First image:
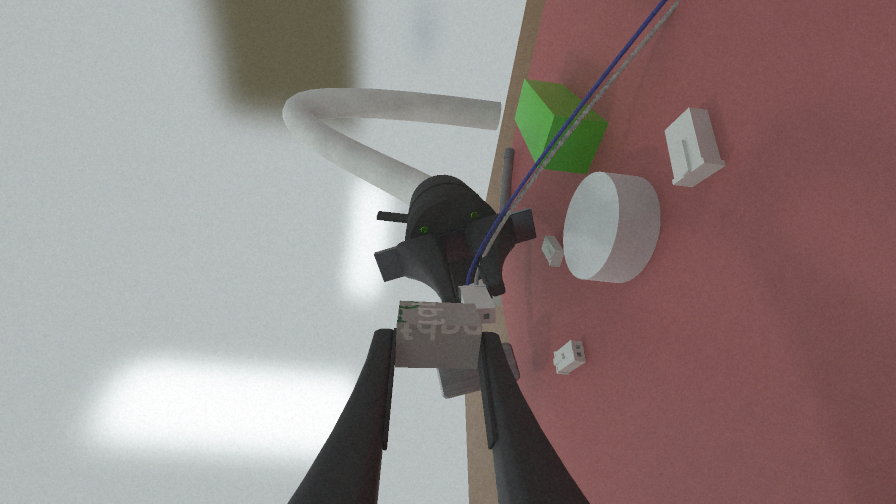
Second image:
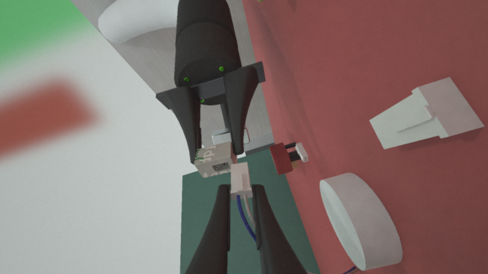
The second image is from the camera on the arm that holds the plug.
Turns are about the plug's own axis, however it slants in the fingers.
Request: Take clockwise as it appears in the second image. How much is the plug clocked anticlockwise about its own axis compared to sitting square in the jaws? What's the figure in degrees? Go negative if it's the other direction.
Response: 13

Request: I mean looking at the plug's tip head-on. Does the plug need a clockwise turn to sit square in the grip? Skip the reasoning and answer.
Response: No

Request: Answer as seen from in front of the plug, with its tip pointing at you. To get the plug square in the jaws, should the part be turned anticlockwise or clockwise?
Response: Anticlockwise

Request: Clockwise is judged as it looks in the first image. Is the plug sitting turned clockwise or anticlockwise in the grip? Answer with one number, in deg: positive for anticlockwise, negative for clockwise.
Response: -13
